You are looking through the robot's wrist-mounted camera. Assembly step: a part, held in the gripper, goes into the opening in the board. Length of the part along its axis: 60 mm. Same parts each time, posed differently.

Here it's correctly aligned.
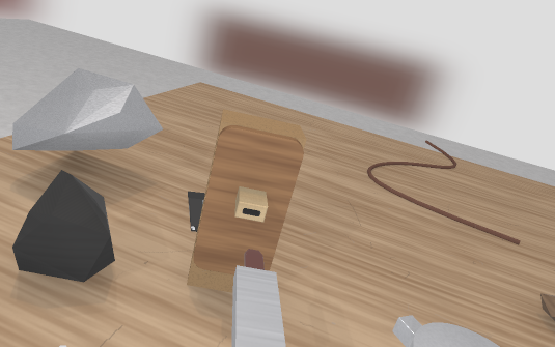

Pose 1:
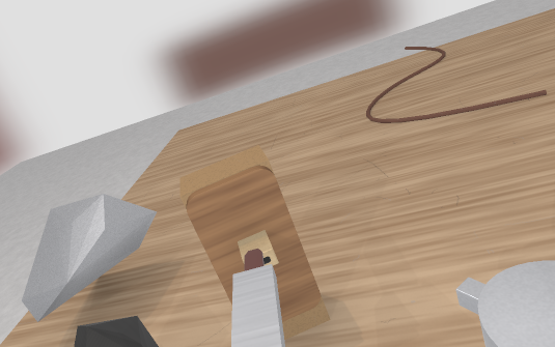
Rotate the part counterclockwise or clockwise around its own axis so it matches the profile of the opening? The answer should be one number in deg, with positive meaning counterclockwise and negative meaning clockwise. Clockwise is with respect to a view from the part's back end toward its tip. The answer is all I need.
3.3
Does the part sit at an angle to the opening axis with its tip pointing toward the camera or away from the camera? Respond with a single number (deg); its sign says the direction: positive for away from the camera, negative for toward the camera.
-0.8
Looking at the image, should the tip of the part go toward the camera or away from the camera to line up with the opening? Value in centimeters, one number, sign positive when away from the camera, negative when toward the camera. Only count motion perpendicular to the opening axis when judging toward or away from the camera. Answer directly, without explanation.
1.09
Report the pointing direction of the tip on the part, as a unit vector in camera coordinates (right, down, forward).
[-0.02, -0.36, 0.93]
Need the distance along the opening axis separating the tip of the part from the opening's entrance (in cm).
0.76

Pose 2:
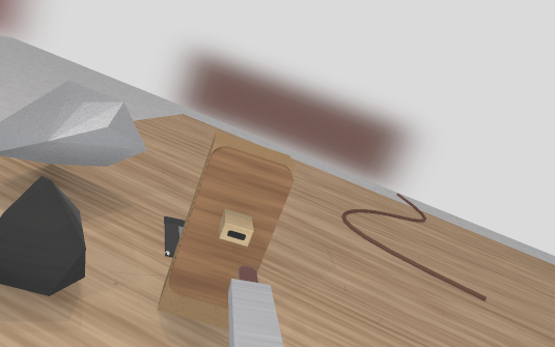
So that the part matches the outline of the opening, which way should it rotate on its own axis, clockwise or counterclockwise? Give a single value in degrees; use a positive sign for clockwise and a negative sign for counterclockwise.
6.9
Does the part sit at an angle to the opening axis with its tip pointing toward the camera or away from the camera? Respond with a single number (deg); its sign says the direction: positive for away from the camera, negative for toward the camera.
1.9
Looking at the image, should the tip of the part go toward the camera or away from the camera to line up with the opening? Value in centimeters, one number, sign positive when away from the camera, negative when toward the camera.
-0.19
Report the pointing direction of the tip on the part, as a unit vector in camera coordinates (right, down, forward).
[-0.06, -0.23, 0.97]
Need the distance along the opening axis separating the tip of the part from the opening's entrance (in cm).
2.11

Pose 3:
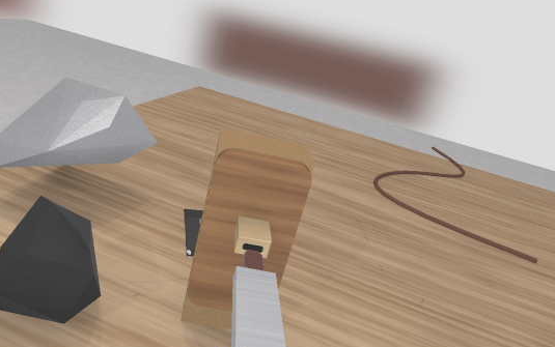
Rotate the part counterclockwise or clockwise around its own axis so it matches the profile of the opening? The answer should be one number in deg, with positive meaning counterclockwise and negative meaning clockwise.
0.5
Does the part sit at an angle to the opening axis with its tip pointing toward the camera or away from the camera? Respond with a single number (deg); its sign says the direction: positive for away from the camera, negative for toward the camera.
0.4
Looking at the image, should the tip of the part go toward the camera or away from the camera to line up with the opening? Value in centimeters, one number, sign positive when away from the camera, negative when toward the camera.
0.20
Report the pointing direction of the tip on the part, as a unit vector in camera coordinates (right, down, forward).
[-0.02, -0.35, 0.94]
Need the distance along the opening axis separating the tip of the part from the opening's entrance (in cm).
0.50

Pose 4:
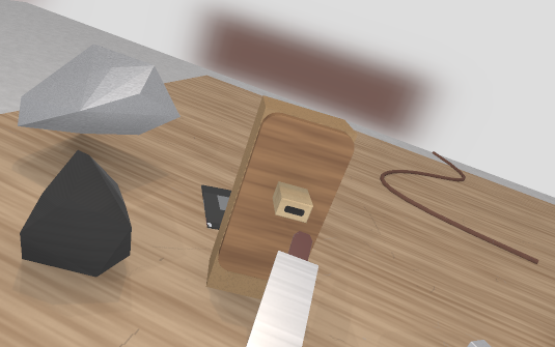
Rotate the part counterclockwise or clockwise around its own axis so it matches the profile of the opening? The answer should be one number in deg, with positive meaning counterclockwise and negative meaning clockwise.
-4.3
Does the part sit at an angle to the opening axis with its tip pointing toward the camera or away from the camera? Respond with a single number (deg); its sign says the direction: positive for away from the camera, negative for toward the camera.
-5.9
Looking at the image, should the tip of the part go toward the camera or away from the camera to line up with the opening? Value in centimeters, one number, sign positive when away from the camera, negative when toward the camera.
-0.08
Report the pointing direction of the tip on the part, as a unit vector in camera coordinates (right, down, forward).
[0.30, -0.51, 0.81]
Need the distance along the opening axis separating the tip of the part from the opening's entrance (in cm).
1.45
